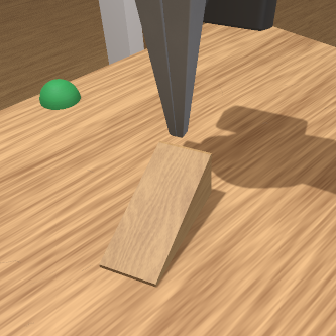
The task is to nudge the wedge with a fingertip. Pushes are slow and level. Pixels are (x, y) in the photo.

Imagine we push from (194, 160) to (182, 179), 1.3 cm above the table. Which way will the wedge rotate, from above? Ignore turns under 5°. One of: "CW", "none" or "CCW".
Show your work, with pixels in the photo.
In the photo, it goes mostly down.
The center of mass is at (167, 201).
The push's line passes through the center of mass.
Pushing down, through the center of mass, slides it with almost no turn.
Answer: none
